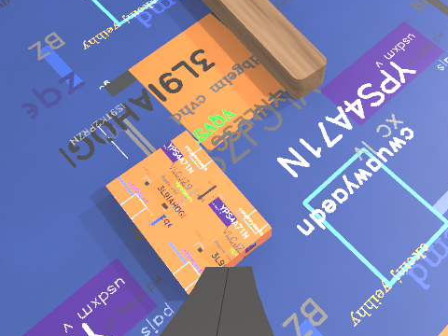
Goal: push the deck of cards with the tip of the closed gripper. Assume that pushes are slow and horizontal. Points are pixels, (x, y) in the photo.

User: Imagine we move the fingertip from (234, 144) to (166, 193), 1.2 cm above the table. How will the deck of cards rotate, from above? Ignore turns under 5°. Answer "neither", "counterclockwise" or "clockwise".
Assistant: counterclockwise
